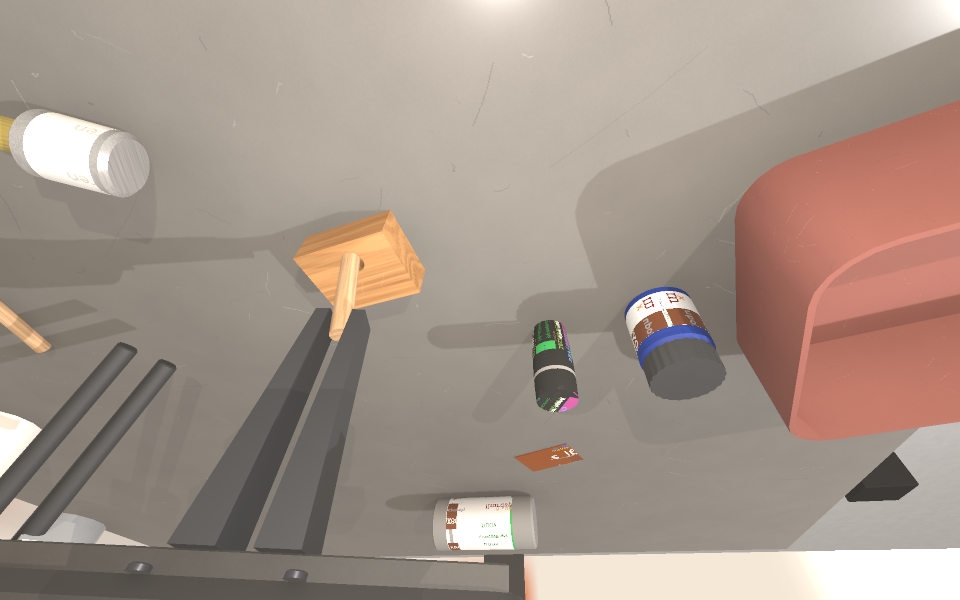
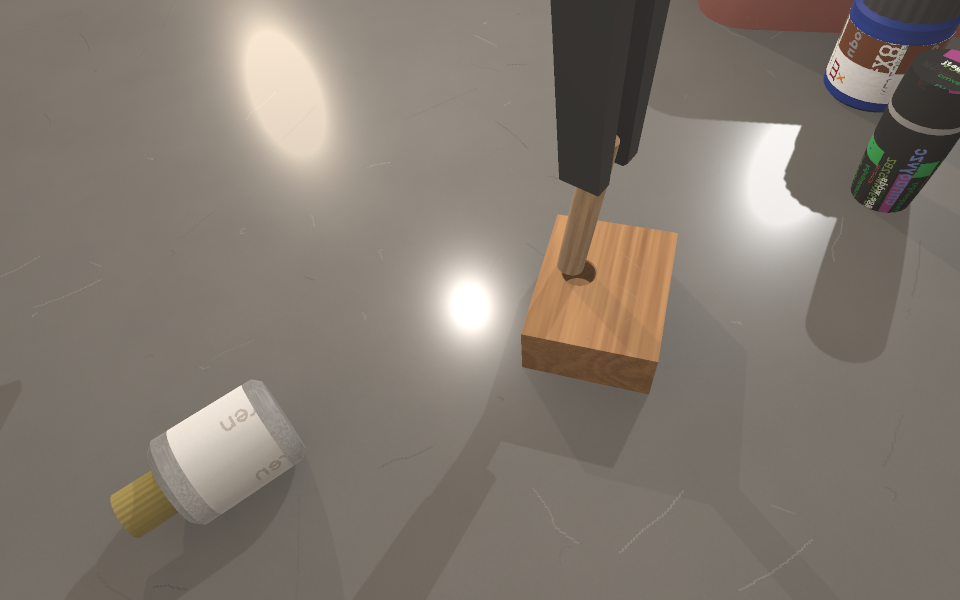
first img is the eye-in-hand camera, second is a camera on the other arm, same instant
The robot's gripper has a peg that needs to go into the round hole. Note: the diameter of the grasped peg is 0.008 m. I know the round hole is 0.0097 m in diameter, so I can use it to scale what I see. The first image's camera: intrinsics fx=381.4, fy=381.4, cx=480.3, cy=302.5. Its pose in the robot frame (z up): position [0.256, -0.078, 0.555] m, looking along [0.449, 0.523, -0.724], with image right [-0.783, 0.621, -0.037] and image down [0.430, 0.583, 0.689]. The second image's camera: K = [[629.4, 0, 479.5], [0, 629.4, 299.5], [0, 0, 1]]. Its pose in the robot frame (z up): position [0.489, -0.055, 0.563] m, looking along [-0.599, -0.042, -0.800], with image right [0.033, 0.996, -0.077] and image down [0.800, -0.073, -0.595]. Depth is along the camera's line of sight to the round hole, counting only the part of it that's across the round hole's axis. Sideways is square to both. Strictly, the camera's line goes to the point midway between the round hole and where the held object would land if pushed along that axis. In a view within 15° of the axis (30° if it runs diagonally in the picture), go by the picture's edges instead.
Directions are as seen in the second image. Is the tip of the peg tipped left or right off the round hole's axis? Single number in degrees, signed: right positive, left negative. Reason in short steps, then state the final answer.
Tip at (570, 265)
20 mm back along its center line: (584, 213)
If it were straight, that would be at (572, 218)
The difference has a component of 10.8 px right
At about 3.76 px/mm, that's 10.8 / 3.76 = 2.9 mm
Its tail end leans asin(2.9 / 20) = 8° that way, so its tip points left
So: -8
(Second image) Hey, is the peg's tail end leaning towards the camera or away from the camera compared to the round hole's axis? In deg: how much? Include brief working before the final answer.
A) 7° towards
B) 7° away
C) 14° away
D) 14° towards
Tip at (570, 265)
20 mm back along its center line: (584, 213)
If it were straight, that would be at (572, 218)
The difference has a component of 6.2 px away from the camera
At about 2.69 px/mm, that's 6.2 / 2.69 = 2.3 mm
Its tail end leans asin(2.3 / 20) = 7° that way, so its tip points towards the camera
So: B
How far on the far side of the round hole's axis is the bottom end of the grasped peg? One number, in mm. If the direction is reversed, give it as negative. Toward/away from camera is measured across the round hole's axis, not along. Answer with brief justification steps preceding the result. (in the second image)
The second image: tip at (570, 265), round hole at (579, 272)
The first image: tip at (350, 259), round hole at (353, 263)
Let g be the gap along the axis, d the offset away from the second image's camera, and s the offset to the right in the second image
s ≈ -2.7 mm
In the second image it looks 1.7 mm out along the axis: 0.63 g + 0.78 d + 0.01 s = 1.7
In the first image it looks -1.4 mm out along the axis: 0.67 g - 0.63 d + 0.38 s = -1.4
Solving: g = 0.9 mm, d = 1.5 mm
So: 1.5
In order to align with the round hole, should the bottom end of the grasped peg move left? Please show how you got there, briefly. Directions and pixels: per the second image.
Tip at (570, 265), round hole at (579, 272)
Gap along the axis ≈ 0.9 mm
Pushed straight in, it lands at (570, 267)
Its miss has a component of 9.4 px left
Scale that way ≈ 3.44 px/mm
Offset = 9.4 / 3.44 = 2.7 mm
So: no
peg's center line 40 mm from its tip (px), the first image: (341, 327)
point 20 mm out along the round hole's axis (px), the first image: (339, 292)
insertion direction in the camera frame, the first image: [0.04, -0.69, 0.72]
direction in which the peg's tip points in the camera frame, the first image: [-0.13, -0.73, 0.67]
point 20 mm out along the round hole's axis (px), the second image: (582, 224)
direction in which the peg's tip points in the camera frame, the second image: [-0.08, 0.67, 0.74]
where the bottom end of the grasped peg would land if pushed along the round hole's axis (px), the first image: (351, 258)
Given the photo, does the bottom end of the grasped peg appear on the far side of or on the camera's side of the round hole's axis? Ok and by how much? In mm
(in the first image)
camera's side, 2.6 mm
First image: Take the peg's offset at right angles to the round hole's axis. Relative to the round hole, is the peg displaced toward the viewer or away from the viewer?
Toward the viewer
